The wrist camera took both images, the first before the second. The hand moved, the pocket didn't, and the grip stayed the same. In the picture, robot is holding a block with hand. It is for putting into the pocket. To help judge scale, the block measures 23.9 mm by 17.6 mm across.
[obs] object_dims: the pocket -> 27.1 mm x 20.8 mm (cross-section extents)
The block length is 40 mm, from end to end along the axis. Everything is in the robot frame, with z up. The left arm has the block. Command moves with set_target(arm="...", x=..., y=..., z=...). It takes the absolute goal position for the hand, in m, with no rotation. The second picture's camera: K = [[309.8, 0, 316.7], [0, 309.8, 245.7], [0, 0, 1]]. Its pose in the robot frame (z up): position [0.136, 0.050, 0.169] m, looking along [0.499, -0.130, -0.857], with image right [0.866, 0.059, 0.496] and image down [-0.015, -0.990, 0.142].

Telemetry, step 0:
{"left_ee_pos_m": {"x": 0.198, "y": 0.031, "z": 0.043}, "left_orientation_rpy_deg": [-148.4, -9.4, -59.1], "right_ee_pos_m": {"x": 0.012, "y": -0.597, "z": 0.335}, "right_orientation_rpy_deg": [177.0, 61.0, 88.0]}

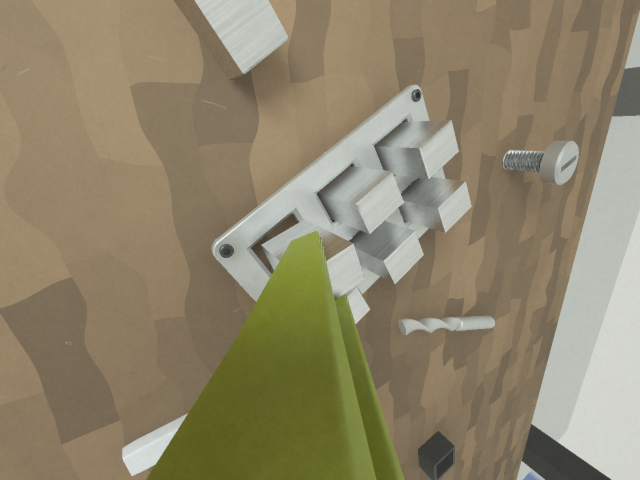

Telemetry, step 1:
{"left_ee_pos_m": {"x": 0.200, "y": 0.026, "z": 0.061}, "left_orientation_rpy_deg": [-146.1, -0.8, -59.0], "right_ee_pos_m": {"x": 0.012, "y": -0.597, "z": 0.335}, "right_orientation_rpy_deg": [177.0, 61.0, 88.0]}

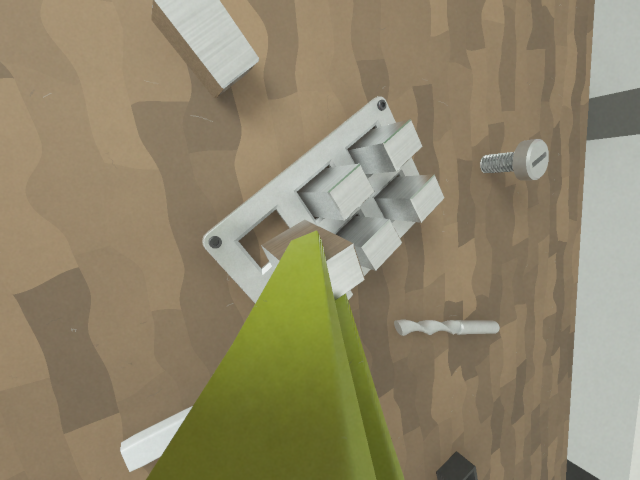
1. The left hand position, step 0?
{"x": 0.198, "y": 0.031, "z": 0.043}
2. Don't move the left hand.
set_target(arm="left", x=0.200, y=0.026, z=0.061)
